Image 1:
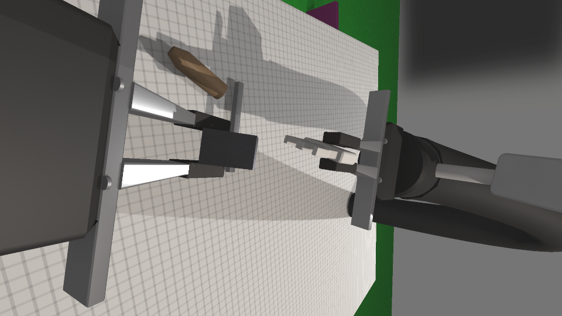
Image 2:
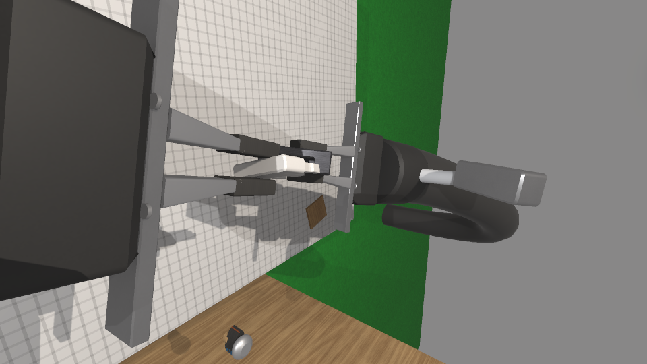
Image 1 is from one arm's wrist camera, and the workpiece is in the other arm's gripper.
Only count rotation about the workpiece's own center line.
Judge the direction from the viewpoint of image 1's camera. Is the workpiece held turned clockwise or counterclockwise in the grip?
Clockwise
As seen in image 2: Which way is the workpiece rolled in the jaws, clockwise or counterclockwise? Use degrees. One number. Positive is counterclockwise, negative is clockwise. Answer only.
13.2
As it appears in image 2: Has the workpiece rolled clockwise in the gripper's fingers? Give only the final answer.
No
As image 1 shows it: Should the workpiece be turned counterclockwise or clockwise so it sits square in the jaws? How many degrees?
Counterclockwise, 13.2 deg
